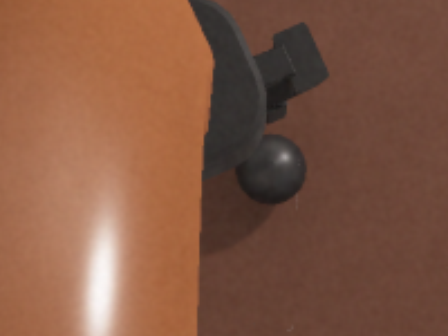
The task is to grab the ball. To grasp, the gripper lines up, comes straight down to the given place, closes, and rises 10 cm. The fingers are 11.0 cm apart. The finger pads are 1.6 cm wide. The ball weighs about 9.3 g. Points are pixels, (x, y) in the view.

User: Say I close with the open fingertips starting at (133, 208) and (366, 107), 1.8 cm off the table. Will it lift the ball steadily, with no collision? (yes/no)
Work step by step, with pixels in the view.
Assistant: Way in: clear.
The fingers overlap it by 1.3 cm from their tips.
Width at the pads: 3.0 cm
Once gripped, the pads press on it about 10° from head-on.
Weight: about 9.3 g
Center of mass: (270, 169), 0.7 cm horizontally from the middle of where it's gripped
The pads can hold that.
Answer: yes
